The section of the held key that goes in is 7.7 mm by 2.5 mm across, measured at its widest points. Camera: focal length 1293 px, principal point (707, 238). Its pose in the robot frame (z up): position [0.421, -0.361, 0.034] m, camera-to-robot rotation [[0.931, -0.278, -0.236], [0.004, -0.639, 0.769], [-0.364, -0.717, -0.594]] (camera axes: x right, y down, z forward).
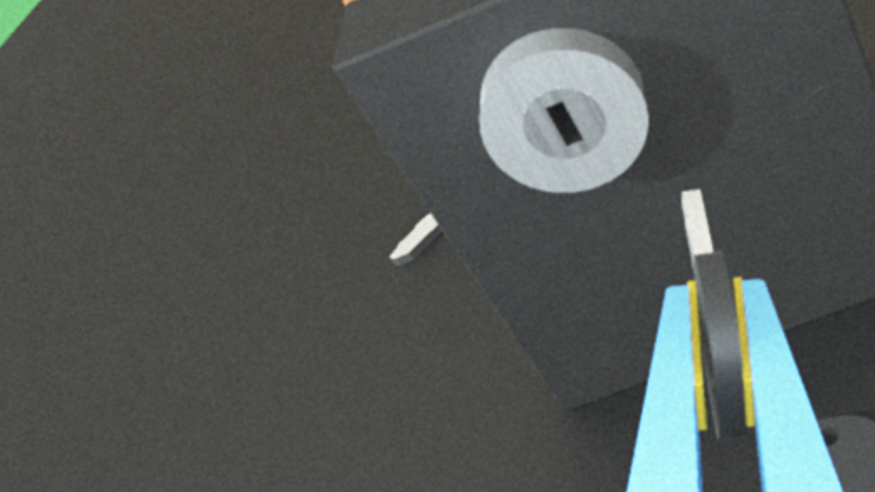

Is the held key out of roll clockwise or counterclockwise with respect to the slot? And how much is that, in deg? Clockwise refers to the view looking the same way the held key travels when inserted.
18 degrees clockwise
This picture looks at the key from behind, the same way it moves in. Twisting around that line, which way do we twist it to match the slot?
Counterclockwise.
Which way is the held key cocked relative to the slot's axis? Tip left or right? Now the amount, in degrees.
1 degree left
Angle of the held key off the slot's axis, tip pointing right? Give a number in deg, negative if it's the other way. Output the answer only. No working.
-1
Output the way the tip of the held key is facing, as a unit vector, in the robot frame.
[-0.13, 0.99, 0.03]
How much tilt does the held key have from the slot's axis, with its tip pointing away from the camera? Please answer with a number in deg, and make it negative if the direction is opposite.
-1
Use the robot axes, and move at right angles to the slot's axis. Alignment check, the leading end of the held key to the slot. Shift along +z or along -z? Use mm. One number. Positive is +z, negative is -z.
3.4
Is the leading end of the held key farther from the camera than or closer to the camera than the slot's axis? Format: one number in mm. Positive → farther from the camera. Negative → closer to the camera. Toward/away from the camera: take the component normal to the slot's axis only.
-2.6
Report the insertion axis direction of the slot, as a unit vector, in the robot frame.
[-0.12, 0.99, 0.00]
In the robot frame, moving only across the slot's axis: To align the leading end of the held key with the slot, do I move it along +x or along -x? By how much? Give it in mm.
18.0 mm -x
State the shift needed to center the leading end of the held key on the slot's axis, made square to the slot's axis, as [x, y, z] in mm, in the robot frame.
[-18.0, -2.2, 3.4]
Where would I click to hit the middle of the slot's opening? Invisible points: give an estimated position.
(564, 124)
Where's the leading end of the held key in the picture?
(690, 199)
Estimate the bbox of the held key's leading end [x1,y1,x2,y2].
[681, 192, 699, 206]
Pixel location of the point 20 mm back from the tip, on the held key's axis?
(708, 287)
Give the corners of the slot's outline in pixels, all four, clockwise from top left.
(544, 108), (562, 100), (583, 139), (566, 146)
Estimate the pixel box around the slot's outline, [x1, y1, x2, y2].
[544, 100, 583, 146]
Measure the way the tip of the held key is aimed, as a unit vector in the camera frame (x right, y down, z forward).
[-0.13, -0.62, 0.78]
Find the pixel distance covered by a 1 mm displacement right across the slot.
6.1
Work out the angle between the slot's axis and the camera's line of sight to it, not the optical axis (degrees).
32
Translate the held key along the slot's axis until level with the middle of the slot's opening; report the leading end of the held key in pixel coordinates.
(673, 99)
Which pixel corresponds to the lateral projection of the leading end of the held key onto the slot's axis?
(568, 226)
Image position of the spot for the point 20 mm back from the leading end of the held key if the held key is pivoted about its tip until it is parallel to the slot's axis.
(705, 285)
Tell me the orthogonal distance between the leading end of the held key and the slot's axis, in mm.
18.4
